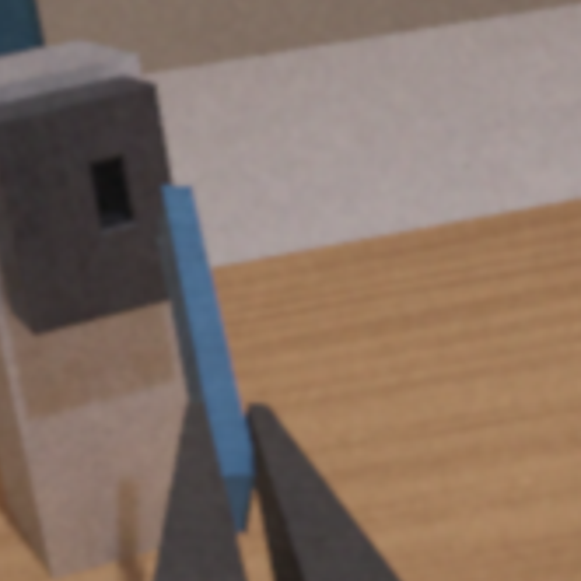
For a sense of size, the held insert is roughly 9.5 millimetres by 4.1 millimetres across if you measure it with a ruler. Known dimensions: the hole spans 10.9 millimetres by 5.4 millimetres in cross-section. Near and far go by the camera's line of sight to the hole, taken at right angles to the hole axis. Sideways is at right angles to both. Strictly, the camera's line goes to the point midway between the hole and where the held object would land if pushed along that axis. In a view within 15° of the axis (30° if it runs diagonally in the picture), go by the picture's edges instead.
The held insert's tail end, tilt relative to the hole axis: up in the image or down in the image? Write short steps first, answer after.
Tip at (174, 214)
50 mm back along its center line: (225, 462)
If it were straight, that would be at (314, 288)
The difference has a component of 198.1 px down in the image
At about 8.88 px/mm, that's 198.1 / 8.88 = 22.3 mm
Its tail end leans asin(22.3 / 50) = 26° that way, so its tip points up in the image
=> Down

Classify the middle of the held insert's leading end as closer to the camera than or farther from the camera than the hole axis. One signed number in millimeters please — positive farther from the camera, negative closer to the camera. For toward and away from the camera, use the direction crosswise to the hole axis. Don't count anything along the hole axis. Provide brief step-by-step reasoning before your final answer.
Tip at (174, 214), hole at (113, 193)
Gap along the axis ≈ 34.9 mm
Pushed straight in, it lands at (108, 179)
Its miss has a component of 11.6 px closer to the camera
Scale that way ≈ 5.93 px/mm
Offset = 11.6 / 5.93 = 2.0 mm
=> -2.0

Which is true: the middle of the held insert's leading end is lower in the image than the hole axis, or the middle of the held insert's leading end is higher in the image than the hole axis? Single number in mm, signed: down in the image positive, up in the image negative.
-1.7

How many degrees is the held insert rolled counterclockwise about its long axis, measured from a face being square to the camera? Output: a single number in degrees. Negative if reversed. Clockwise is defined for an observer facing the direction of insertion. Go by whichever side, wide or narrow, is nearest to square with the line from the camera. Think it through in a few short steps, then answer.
Across its tip, its midline runs from (160, 214) to (189, 214)
Square to the camera, that would run from (160, 217) to (189, 211)
So it's rolled about 14° clockwise
=> -14

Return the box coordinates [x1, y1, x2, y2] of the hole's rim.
[91, 157, 135, 230]

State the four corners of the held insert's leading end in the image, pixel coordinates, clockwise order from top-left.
(162, 186), (191, 185), (186, 242), (157, 242)

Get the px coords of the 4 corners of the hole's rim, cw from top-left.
(91, 164), (123, 157), (135, 222), (103, 230)

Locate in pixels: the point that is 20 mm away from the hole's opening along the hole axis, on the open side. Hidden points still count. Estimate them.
(149, 214)

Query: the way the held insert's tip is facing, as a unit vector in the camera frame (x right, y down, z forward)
[-0.08, -0.67, 0.74]

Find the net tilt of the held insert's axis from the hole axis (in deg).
27 deg
